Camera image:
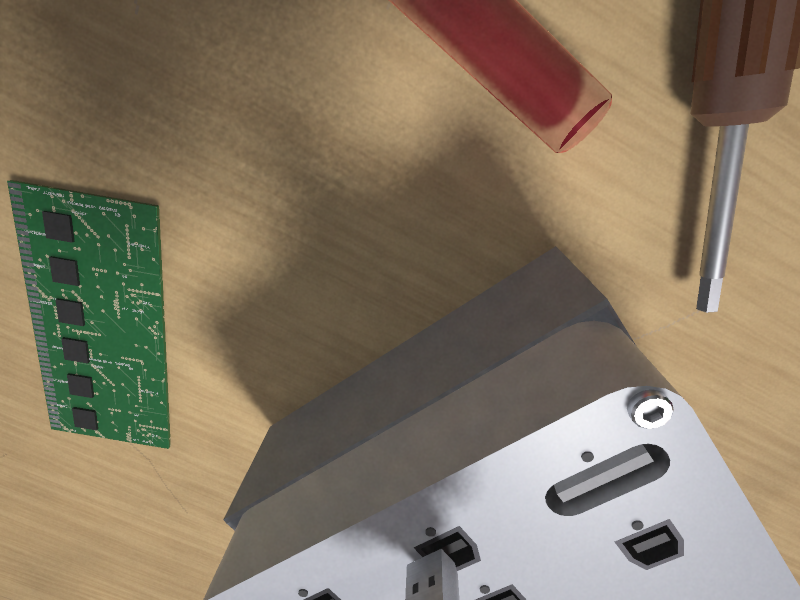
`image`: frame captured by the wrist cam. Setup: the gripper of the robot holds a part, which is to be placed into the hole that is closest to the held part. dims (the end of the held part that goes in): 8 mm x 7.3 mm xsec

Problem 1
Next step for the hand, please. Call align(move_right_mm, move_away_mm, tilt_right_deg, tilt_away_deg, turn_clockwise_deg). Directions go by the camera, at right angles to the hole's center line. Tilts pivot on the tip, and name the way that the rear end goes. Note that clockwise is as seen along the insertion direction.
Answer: align(3.1, -1.9, 0, 0, 0)
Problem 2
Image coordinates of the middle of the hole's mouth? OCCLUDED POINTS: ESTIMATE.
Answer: (450, 552)
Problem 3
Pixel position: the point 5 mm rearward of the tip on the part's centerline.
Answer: (435, 592)
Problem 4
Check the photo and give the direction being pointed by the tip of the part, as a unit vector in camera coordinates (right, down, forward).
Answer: [0.06, -0.38, 0.92]
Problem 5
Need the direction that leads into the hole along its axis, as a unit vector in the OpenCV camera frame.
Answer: [0.06, -0.38, 0.92]
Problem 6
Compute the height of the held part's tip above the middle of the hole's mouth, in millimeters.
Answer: 1.6 mm
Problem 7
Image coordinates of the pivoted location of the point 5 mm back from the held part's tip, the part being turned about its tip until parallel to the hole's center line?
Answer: (435, 592)
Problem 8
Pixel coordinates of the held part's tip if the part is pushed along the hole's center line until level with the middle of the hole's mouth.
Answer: (434, 559)
